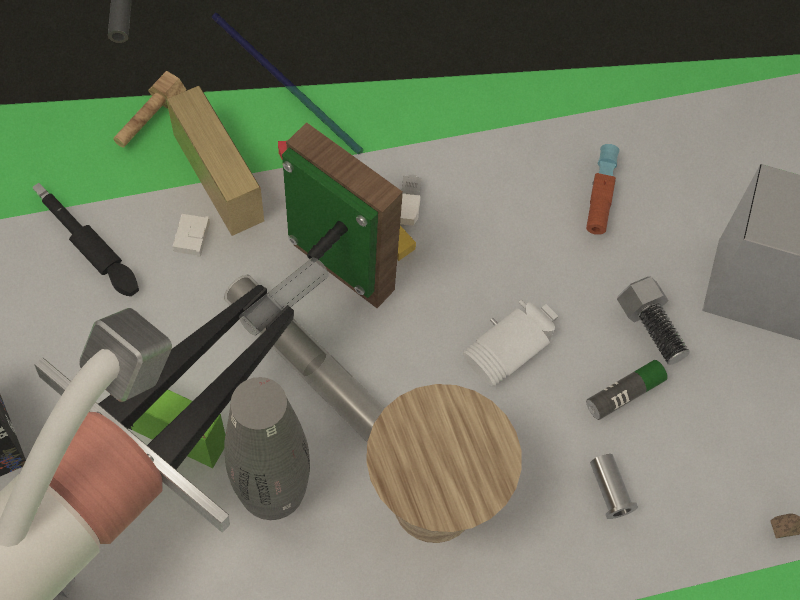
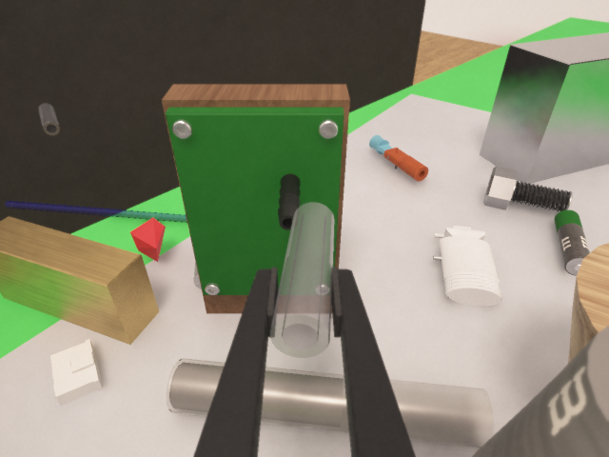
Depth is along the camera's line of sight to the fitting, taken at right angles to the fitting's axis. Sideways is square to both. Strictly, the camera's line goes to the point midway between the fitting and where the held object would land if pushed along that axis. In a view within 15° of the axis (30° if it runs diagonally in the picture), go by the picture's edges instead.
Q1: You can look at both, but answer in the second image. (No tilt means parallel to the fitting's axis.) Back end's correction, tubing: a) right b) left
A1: a
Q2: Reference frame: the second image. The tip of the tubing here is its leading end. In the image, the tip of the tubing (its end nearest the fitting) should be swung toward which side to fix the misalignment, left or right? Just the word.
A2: left
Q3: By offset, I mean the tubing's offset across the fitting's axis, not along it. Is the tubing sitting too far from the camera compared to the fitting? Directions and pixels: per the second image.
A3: No
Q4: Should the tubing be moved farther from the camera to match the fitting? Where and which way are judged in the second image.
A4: Yes
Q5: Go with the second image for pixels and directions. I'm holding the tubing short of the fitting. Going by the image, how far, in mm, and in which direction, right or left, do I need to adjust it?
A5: 8.7 mm, left
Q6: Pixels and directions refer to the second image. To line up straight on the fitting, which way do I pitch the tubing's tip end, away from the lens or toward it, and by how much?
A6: Toward the lens, 6°
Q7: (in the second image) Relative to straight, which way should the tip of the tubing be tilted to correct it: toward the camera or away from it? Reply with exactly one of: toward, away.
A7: toward
